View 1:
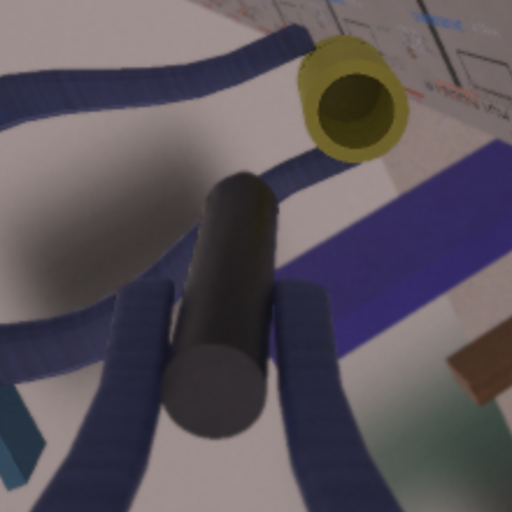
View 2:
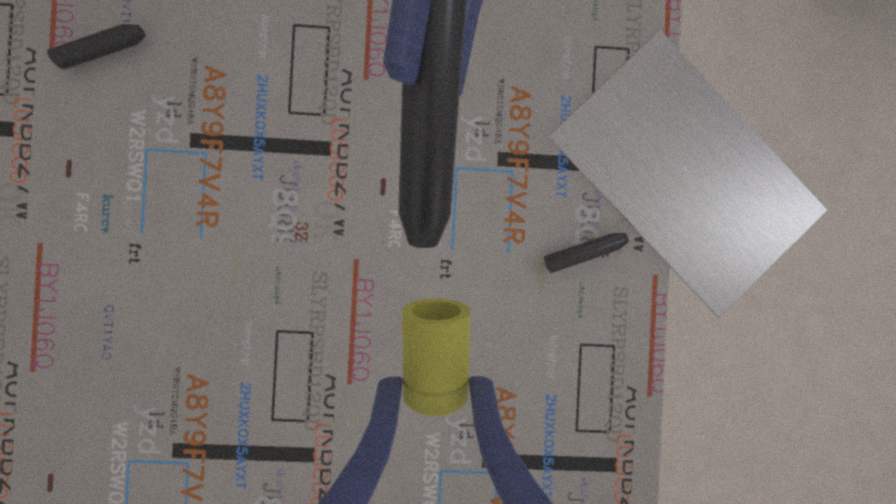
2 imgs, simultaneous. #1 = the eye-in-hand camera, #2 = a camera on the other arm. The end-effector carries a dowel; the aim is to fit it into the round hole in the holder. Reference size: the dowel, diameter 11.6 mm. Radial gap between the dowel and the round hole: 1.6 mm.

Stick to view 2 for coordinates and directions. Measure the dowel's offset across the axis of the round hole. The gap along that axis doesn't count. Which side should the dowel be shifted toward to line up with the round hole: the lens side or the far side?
the far side
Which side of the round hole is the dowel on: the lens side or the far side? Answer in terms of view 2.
the lens side
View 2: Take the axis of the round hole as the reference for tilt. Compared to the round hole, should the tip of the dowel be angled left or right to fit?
Right.
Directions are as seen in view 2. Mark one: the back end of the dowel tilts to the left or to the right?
right
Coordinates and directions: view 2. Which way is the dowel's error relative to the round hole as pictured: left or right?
Left
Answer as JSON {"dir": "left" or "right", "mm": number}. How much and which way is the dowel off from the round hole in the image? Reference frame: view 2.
{"dir": "left", "mm": 3}
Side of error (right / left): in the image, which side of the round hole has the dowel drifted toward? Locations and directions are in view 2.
Left
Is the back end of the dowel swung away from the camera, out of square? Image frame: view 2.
No
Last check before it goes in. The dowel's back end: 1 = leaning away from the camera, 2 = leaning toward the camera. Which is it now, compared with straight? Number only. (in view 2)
2
